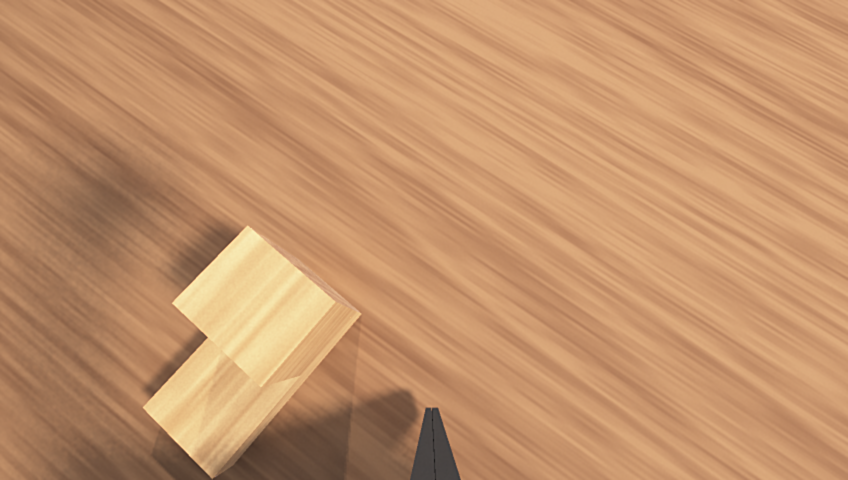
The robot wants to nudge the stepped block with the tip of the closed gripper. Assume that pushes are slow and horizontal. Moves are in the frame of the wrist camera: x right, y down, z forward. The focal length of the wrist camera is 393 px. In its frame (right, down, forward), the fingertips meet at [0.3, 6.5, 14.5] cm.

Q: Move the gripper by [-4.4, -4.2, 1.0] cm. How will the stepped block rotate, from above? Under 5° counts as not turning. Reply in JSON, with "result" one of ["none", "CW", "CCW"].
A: {"result": "CCW"}
